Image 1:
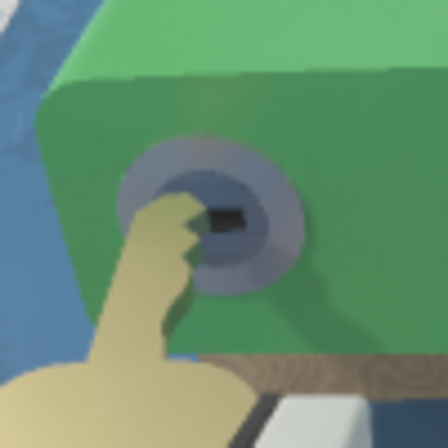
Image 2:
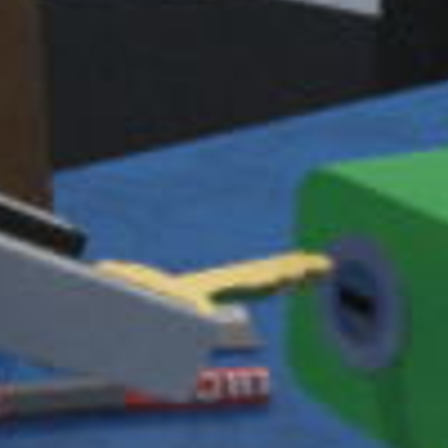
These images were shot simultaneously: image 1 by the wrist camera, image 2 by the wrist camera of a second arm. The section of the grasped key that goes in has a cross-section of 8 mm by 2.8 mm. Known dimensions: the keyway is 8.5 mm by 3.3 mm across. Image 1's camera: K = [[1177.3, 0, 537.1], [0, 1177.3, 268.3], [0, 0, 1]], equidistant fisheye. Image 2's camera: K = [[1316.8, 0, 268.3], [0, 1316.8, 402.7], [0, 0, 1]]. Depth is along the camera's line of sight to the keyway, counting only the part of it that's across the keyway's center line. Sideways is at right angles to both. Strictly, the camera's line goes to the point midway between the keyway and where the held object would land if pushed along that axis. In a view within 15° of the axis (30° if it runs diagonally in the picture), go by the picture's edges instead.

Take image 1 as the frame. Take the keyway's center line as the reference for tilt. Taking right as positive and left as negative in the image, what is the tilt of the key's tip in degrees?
-2°
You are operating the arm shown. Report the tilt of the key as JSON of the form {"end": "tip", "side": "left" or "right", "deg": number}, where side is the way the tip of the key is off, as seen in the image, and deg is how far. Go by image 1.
{"end": "tip", "side": "left", "deg": 2}
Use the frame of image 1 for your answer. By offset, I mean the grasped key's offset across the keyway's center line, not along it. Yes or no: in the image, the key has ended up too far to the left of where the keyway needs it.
Yes
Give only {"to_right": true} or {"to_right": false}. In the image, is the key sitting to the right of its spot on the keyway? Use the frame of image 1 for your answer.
{"to_right": false}
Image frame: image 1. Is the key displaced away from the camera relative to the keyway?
No
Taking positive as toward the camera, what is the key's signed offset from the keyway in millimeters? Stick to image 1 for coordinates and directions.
+6 mm
